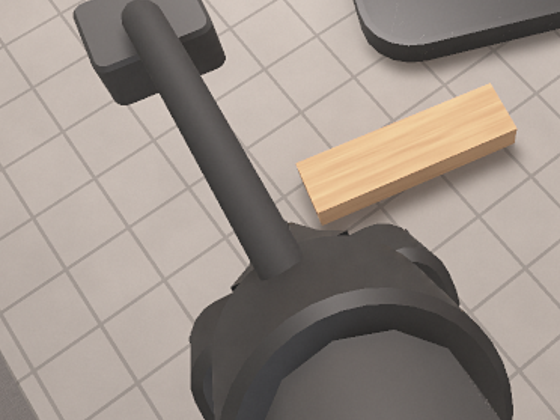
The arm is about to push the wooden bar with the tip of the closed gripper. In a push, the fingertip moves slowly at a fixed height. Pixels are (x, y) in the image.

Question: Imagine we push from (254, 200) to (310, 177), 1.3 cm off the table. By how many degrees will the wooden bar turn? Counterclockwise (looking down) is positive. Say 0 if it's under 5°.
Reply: 0
